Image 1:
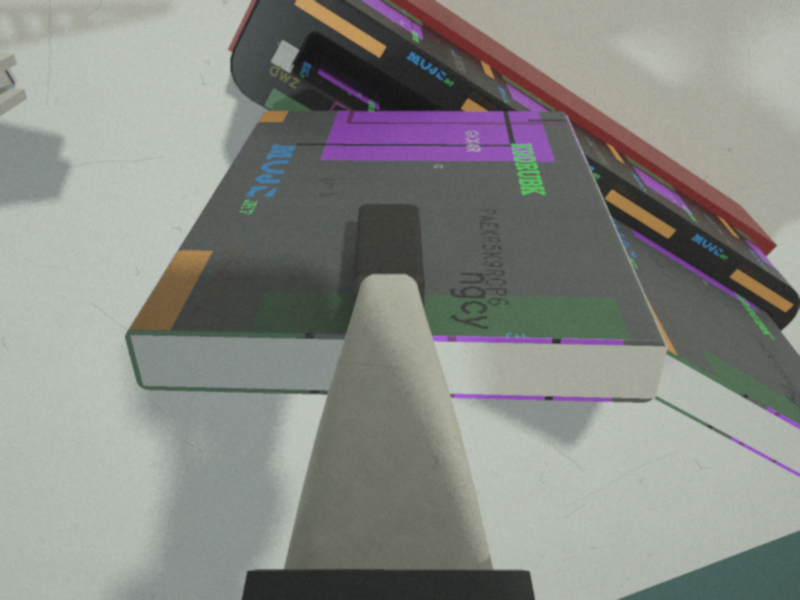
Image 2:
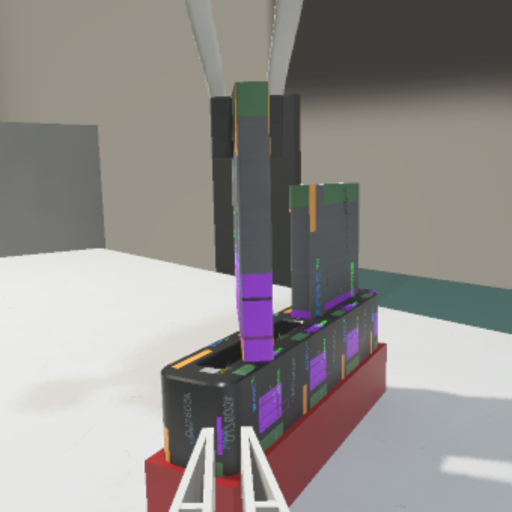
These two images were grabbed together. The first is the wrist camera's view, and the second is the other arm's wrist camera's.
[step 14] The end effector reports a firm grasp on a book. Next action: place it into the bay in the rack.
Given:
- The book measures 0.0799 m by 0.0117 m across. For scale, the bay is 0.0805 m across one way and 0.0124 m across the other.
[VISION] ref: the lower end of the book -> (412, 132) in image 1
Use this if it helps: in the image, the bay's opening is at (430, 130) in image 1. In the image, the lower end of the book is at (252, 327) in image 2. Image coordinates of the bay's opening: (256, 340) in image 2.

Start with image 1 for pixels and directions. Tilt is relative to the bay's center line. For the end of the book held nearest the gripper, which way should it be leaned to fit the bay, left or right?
right

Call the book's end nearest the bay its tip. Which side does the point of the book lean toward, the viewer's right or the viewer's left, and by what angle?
The viewer's right, 3.4°

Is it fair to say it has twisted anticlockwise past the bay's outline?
Yes

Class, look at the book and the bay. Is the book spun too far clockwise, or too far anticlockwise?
anticlockwise

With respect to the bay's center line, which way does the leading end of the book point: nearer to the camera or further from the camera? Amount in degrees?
Further, 0.6°

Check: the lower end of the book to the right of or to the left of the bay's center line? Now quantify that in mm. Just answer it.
Left, 4.9 mm

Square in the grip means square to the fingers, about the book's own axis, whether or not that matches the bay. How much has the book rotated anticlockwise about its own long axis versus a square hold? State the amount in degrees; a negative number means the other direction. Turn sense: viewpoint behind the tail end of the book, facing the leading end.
1.1

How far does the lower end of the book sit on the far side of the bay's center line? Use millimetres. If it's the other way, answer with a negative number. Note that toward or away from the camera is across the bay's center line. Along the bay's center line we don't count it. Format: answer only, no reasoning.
-2.9

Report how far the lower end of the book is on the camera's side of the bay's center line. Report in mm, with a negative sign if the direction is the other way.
2.9
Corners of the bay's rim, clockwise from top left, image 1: (312, 31), (558, 184), (532, 216), (290, 72)
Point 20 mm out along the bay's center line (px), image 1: (433, 158)
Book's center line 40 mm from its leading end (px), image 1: (406, 196)
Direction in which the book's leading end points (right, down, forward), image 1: [0.06, -0.54, 0.84]
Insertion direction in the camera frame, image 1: [0.00, -0.55, 0.84]
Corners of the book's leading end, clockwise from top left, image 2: (236, 303), (258, 302), (274, 360), (243, 361)
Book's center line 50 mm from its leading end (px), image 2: (249, 216)
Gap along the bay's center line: 7.7 mm
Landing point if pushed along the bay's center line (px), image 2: (252, 343)
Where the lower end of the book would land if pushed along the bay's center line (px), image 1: (411, 122)
